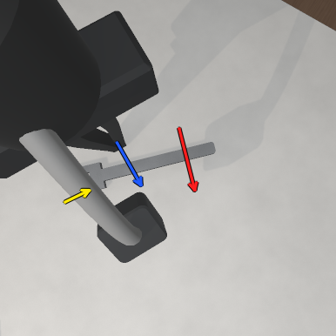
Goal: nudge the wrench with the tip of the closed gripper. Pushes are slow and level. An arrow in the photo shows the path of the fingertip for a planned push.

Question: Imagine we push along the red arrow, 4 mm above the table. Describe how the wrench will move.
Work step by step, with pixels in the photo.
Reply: The push goes from [179, 128] to [194, 190].
In the photo, it goes mostly down.
The center of mass is at [139, 166].
The push's line passes right of the center of mass.
Pushing down, right of the center of mass, turns it clockwise.
Answer: It slides, and turns clockwise by about 35° (seen from above).
